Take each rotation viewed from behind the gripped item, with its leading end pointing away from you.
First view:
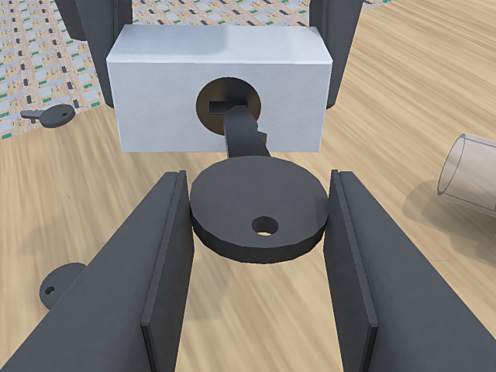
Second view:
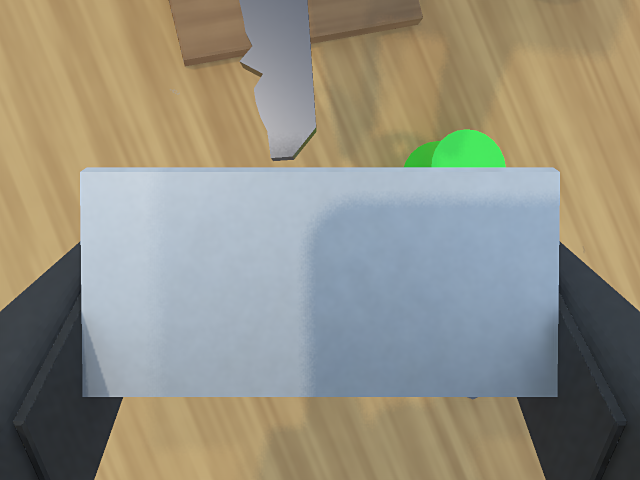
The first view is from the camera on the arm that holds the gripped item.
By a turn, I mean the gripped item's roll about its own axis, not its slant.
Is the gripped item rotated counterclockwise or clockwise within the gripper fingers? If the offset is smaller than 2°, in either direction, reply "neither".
clockwise
